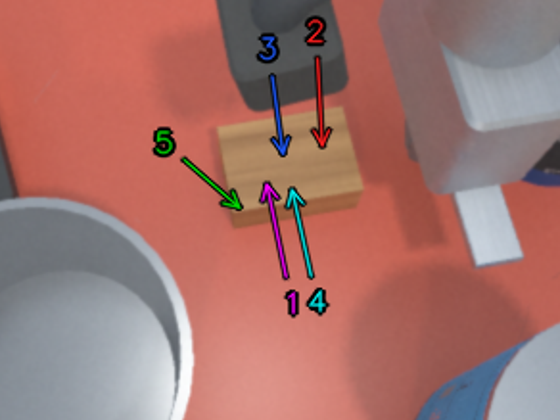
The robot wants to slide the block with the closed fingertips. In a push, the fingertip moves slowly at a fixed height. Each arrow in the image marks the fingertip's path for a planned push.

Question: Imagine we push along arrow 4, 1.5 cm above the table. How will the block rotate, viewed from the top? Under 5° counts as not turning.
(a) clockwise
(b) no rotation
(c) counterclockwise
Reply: b

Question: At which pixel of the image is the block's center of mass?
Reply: (287, 167)

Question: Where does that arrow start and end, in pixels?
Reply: From (311, 276) to (292, 190)
